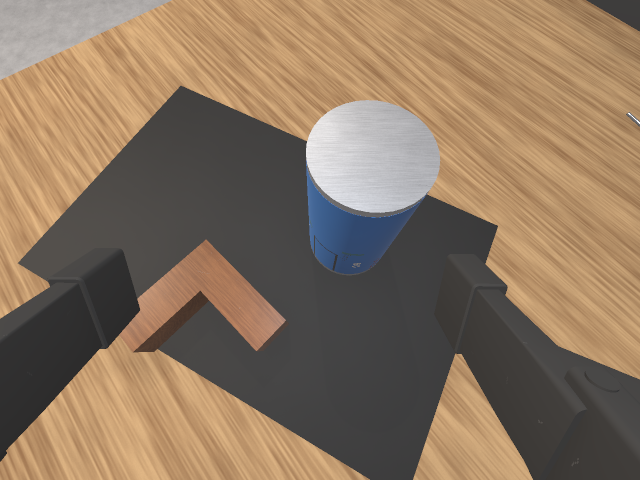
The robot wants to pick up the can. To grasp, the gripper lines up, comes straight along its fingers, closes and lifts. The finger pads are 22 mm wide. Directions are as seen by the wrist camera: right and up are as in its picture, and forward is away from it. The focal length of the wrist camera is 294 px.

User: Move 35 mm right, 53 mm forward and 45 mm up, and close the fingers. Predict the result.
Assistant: It's held firmly, and lifts cleanly.
